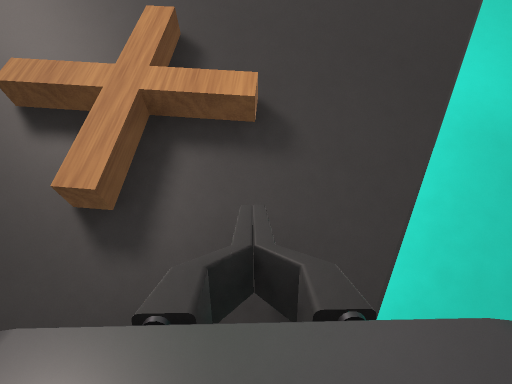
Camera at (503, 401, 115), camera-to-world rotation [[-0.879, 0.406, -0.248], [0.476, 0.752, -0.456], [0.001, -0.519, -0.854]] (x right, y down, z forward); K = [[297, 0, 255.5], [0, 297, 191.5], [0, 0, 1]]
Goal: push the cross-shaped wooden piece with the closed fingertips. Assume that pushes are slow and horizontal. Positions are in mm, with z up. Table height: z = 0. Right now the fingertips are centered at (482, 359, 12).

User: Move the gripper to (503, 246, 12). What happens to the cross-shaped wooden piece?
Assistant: It slides along with almost no turn.

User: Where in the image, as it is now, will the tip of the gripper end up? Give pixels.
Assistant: (119, 74)

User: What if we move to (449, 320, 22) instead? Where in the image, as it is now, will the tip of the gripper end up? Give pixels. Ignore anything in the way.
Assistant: (277, 112)

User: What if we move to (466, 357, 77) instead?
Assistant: (314, 55)
